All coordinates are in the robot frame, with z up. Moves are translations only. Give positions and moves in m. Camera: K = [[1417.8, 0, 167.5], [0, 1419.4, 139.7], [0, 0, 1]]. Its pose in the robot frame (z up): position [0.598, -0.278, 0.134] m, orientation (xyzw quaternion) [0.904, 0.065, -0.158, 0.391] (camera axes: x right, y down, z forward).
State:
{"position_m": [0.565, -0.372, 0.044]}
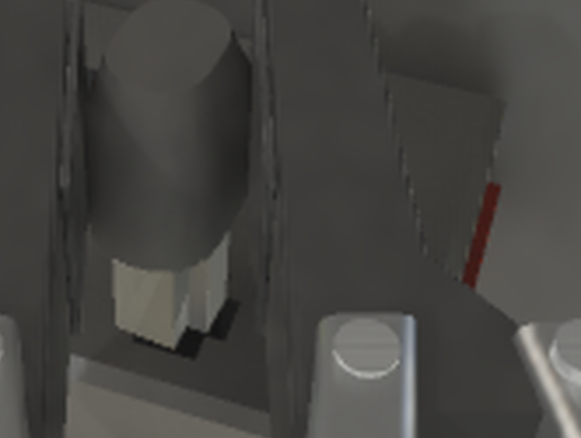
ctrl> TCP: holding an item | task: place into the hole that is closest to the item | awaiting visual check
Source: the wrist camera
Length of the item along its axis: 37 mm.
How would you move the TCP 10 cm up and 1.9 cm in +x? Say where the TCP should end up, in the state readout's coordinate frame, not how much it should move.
[0.584, -0.372, 0.144]
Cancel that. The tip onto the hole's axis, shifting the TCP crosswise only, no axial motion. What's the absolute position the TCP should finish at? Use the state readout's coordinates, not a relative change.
[0.566, -0.372, 0.042]
